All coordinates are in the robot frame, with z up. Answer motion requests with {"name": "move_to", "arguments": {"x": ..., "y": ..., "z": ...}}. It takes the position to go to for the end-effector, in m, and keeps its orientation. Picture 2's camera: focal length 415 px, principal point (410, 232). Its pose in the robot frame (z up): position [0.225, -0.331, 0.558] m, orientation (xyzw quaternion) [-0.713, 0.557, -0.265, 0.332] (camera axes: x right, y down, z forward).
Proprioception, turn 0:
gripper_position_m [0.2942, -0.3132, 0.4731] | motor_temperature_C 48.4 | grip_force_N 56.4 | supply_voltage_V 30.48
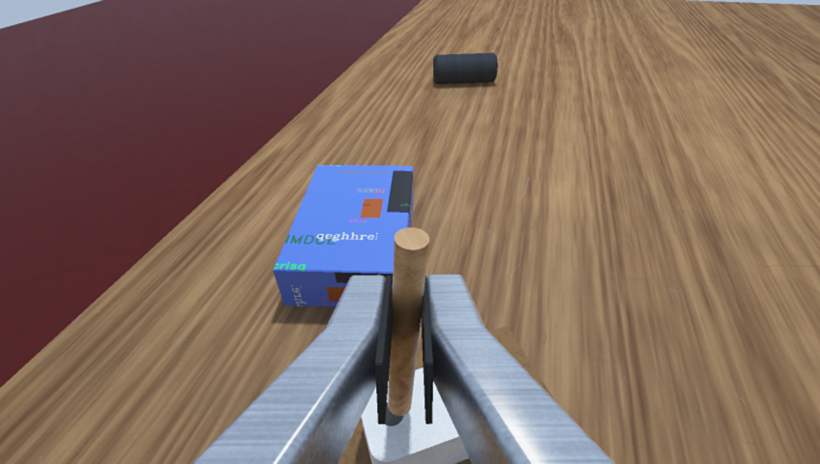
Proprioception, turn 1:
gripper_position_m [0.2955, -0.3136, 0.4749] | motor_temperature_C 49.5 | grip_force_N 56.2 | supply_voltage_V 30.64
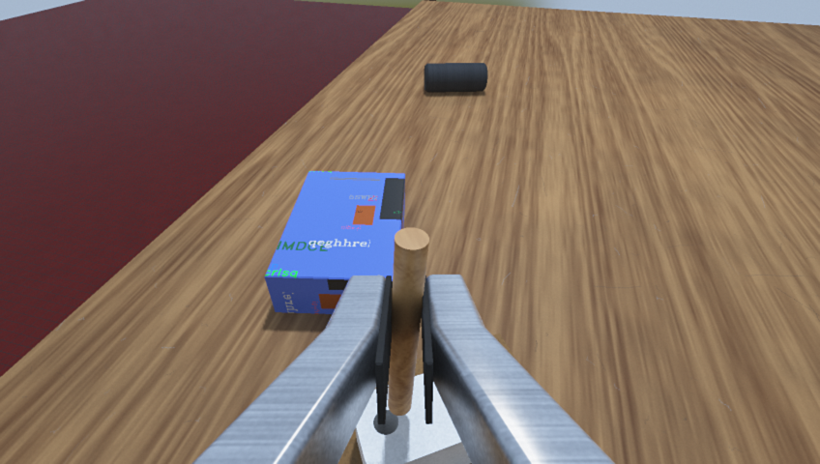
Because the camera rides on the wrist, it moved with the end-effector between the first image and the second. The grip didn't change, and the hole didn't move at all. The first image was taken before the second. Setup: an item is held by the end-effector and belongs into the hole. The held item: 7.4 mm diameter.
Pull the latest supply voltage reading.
30.64 V
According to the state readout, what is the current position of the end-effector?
[0.2955, -0.3136, 0.4749]
